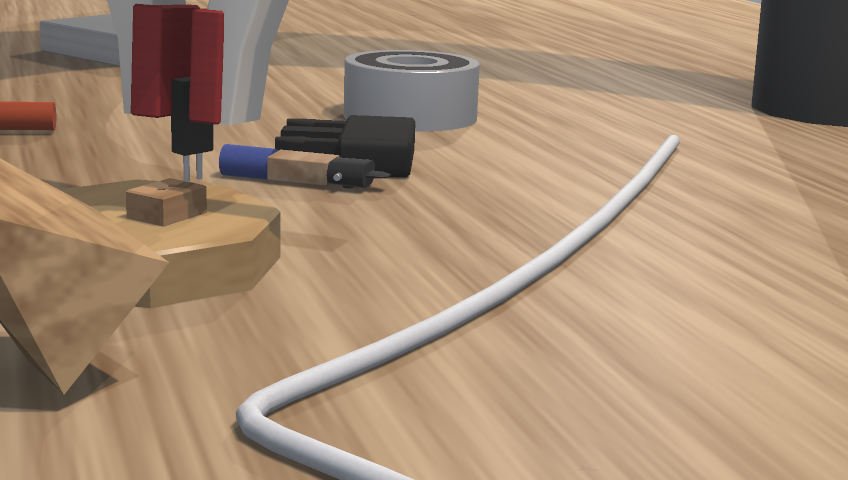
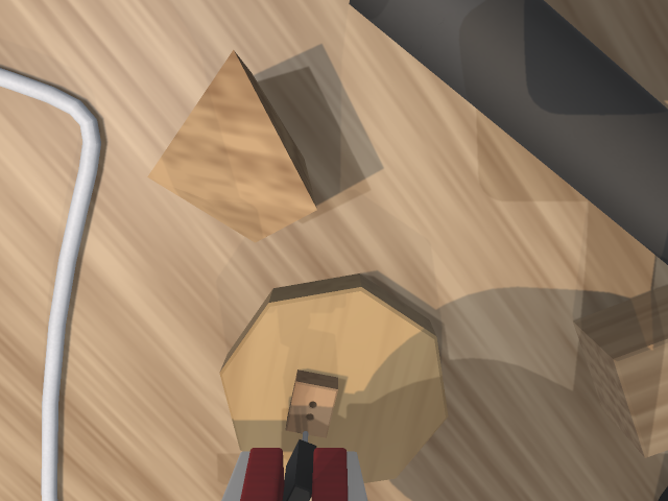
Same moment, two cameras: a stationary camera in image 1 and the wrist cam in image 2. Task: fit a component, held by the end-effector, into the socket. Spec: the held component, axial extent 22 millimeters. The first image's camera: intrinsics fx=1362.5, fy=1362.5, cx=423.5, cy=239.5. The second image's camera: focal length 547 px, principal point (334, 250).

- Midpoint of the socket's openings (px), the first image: (166, 187)
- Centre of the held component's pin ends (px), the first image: (193, 179)
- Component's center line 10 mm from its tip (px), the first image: (192, 135)
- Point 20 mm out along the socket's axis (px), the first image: (164, 95)
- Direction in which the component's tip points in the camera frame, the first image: [-0.03, 0.96, 0.29]
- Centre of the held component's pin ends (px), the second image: (302, 438)
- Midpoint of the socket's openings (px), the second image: (311, 411)
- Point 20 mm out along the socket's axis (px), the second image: (307, 463)
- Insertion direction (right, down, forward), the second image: [0.00, -0.27, 0.96]
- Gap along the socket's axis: 0.1 mm
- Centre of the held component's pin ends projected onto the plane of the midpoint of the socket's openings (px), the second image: (302, 438)
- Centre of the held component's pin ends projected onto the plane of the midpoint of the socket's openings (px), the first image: (193, 180)

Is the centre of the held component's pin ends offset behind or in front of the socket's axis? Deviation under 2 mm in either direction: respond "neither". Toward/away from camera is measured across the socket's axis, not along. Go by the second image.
Behind

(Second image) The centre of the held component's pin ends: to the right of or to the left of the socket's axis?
Left

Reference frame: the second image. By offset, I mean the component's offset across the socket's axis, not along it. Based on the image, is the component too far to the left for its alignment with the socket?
Yes

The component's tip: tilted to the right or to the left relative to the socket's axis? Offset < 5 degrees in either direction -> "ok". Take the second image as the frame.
ok

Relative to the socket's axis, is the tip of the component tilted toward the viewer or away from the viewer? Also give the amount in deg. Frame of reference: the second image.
0.0 degrees

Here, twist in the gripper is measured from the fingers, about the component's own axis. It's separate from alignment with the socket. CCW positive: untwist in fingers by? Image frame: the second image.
+24.0°

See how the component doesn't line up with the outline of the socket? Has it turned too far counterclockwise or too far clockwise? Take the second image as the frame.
clockwise

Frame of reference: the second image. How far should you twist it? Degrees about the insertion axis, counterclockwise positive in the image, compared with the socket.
+11.9

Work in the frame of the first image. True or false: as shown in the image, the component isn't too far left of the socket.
True

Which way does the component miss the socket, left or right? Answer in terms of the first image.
right
